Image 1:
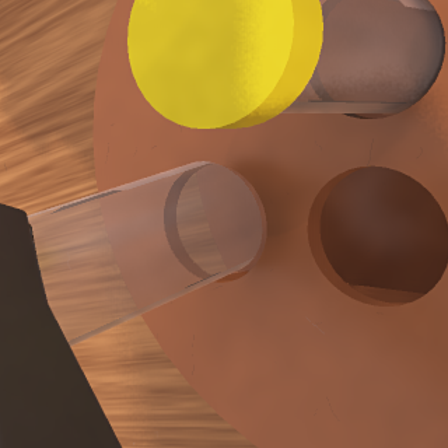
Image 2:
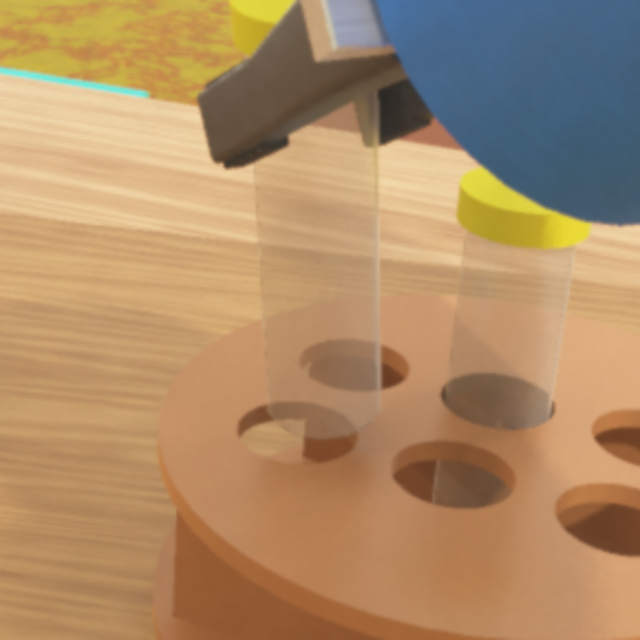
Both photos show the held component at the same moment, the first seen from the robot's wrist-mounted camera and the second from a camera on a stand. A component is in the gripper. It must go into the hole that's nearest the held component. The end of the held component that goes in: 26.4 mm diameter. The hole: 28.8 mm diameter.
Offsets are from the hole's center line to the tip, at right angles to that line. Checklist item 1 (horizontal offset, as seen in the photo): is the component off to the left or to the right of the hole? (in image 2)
Right
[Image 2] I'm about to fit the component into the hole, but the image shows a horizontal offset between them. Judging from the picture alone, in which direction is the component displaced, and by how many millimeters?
Right, 5.7 mm.
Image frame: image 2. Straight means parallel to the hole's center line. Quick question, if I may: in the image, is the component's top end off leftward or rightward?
It is off 5.5° leftward.
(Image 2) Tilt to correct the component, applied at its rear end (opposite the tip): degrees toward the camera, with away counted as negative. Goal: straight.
-8.4°
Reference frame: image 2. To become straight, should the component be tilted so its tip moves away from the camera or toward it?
It should be tilted so its tip moves toward the camera.
